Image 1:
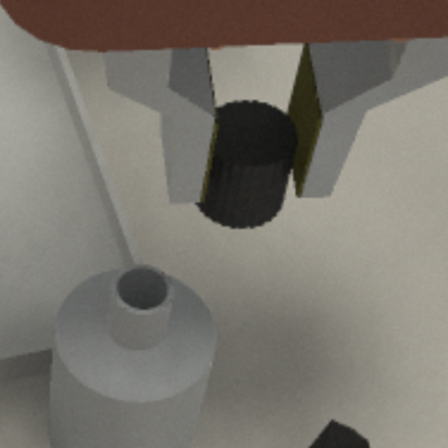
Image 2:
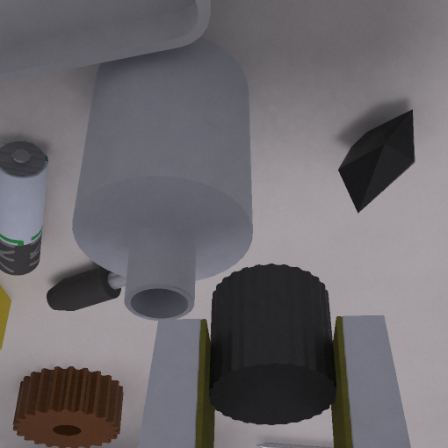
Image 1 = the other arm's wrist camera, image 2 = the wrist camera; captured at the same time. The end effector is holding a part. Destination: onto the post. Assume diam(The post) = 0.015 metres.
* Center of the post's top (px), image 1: (142, 288)
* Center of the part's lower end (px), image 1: (238, 195)
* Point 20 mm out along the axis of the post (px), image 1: (151, 234)
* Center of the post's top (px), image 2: (159, 303)
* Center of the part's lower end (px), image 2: (270, 299)
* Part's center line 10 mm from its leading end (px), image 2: (271, 346)
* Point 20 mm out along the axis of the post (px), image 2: (154, 391)
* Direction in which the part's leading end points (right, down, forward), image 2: [-0.02, -0.76, 0.65]
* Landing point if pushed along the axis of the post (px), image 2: (268, 250)
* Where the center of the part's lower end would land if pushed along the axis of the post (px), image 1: (230, 225)

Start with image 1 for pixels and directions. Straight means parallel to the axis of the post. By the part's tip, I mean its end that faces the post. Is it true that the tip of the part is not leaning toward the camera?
No

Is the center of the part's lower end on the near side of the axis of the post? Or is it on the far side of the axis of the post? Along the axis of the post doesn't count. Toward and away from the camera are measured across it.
Far side

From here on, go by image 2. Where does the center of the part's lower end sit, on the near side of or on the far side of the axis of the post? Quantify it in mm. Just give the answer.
20.0 mm to the near side

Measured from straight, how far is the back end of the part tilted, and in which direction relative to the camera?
4°, toward the camera

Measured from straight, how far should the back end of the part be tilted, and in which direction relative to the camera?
4°, away from the camera
